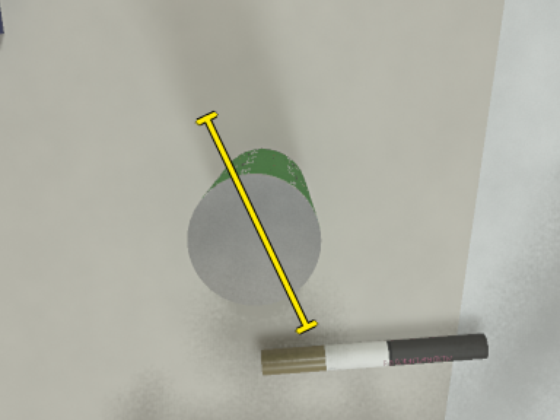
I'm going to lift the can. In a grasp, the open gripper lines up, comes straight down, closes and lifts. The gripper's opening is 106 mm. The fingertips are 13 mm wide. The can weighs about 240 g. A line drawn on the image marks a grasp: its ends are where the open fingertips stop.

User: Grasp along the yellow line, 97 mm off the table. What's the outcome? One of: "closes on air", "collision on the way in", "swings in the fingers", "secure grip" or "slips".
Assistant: secure grip
